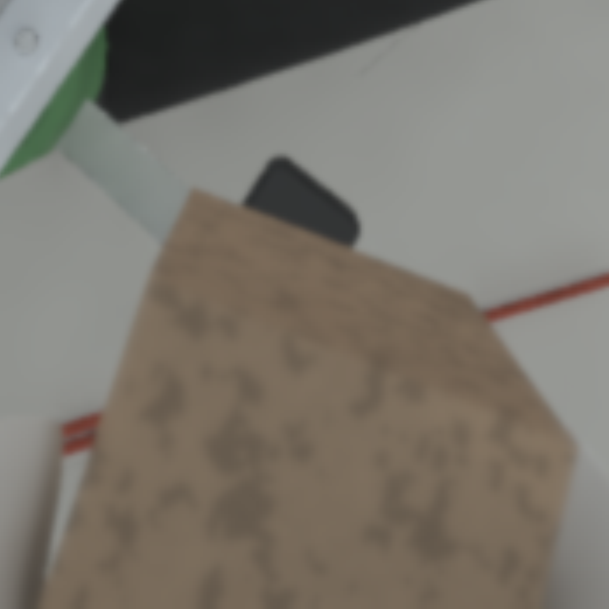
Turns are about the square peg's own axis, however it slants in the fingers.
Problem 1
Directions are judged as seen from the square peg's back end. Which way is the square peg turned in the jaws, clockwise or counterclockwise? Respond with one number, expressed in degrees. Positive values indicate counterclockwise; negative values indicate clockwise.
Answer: -19.1
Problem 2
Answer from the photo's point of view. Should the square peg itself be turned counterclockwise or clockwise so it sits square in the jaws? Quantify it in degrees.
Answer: counterclockwise, 19.1°
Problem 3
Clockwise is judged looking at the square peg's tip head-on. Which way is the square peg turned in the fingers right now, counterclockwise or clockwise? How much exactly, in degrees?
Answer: counterclockwise, 19.1°
